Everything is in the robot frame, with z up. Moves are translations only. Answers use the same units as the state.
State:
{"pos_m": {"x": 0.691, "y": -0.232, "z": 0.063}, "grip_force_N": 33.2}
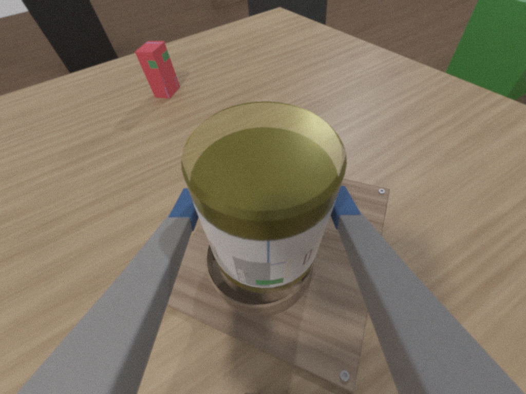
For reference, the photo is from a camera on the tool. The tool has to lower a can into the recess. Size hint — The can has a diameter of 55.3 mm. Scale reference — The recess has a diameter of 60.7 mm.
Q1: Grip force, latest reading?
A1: 33.2 N
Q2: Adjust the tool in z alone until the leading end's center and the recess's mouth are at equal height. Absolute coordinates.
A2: {"x": 0.691, "y": -0.232, "z": 0.054}
